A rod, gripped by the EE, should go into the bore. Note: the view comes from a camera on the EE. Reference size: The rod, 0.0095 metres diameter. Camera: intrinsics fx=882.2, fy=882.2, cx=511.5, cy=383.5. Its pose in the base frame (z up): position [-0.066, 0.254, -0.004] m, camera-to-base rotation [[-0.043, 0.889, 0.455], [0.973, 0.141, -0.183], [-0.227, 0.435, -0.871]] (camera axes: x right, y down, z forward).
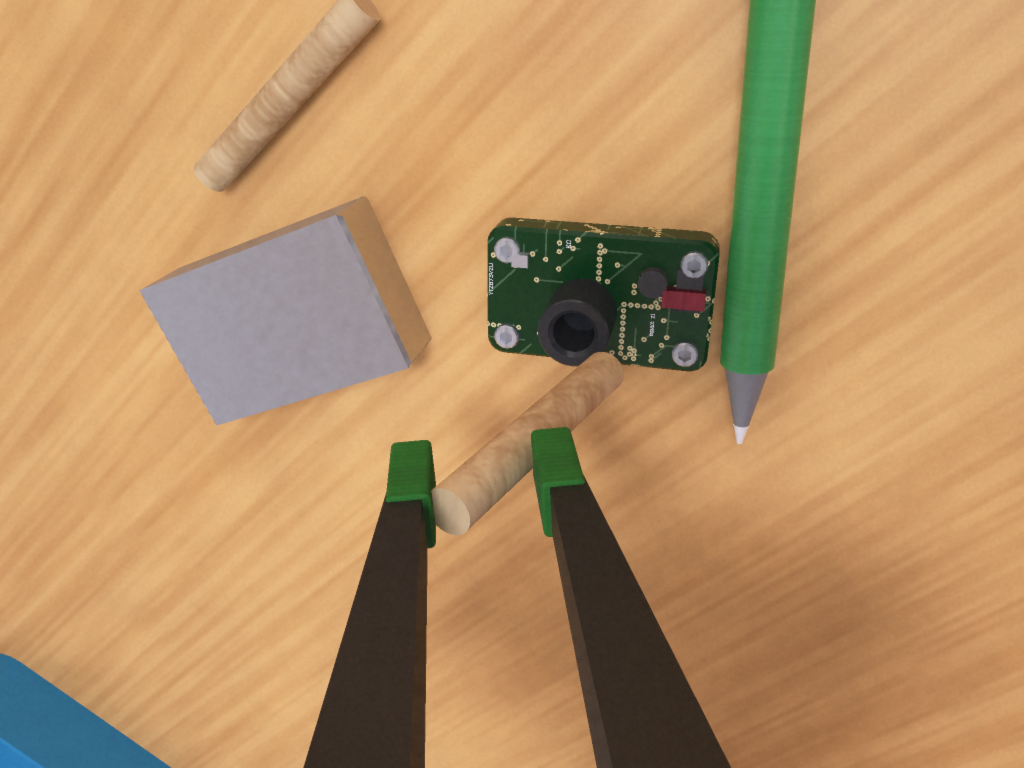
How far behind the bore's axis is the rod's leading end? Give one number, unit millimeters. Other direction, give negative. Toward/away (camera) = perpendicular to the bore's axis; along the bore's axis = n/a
4

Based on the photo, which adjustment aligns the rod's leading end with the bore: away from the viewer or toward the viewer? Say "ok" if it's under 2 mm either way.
toward

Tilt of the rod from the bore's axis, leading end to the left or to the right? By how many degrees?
17 deg right

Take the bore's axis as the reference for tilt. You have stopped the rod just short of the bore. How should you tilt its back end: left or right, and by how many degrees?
Right, 17°

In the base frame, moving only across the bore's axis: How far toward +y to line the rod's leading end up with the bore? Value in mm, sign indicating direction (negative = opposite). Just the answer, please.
-9

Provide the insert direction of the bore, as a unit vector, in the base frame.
[0.00, 0.00, -1.00]

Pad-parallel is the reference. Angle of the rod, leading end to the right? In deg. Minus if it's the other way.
36

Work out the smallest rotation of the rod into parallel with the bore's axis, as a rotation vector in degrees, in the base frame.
[-18, -2, 0]

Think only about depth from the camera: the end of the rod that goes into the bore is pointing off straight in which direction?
Toward the camera

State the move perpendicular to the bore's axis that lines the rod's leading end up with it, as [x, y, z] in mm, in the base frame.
[-5.8, -8.8, 0.0]

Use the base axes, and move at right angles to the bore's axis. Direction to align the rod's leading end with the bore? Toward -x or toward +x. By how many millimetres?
6 mm -x

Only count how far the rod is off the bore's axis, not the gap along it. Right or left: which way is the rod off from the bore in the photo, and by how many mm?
Right, 10 mm

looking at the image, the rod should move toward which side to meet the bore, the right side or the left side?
the left side

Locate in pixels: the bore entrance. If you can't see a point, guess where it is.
[572, 334]

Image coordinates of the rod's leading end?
[604, 371]

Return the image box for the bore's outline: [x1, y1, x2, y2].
[552, 314, 593, 353]

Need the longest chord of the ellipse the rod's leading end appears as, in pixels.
41

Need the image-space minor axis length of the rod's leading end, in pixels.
33

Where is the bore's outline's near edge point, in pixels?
[579, 316]

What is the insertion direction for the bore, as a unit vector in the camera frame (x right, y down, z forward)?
[0.23, -0.43, 0.87]

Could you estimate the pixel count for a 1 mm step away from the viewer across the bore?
3.9

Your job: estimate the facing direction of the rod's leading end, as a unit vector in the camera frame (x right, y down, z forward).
[0.52, -0.40, 0.75]

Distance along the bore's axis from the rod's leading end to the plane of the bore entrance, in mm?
5 mm

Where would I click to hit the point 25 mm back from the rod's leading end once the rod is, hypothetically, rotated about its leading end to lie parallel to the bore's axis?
[588, 422]

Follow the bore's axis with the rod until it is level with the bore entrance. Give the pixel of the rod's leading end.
[607, 361]
